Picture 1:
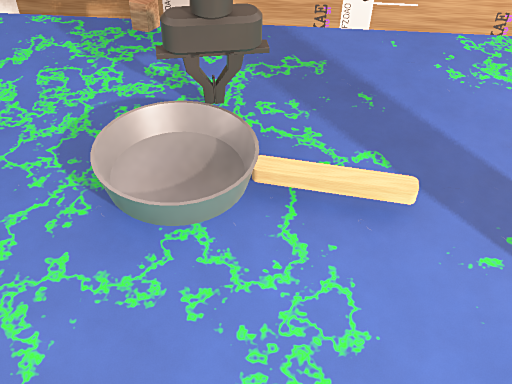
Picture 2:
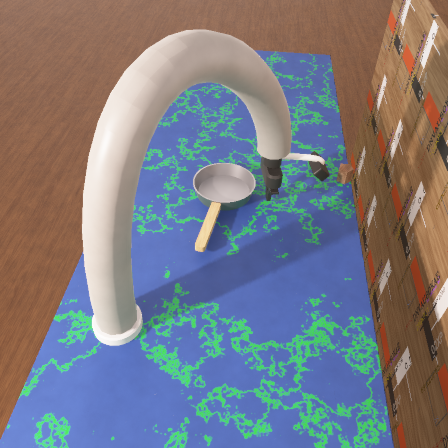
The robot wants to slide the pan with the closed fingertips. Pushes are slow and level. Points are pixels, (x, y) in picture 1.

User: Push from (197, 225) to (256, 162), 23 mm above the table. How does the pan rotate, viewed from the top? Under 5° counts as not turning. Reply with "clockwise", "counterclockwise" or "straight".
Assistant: counterclockwise
